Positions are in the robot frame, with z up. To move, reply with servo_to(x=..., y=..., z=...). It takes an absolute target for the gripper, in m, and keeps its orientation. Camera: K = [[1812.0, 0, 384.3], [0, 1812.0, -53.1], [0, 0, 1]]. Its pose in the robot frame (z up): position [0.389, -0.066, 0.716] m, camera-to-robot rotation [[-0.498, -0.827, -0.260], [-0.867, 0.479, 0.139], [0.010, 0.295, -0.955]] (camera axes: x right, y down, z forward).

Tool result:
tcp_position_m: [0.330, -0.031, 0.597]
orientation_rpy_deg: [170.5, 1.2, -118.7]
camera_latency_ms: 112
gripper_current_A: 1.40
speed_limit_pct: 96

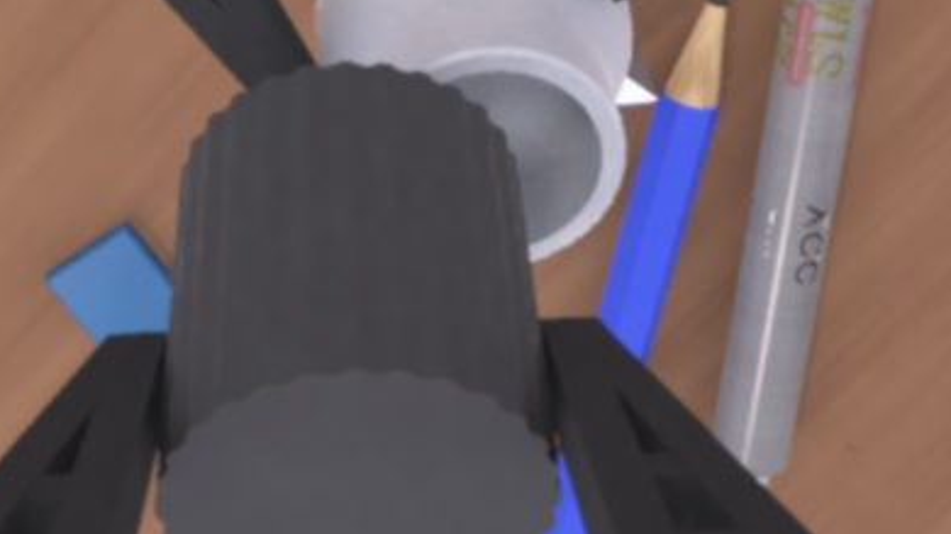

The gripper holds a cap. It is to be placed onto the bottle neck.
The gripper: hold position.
servo_to(x=0.330, y=-0.031, z=0.597)
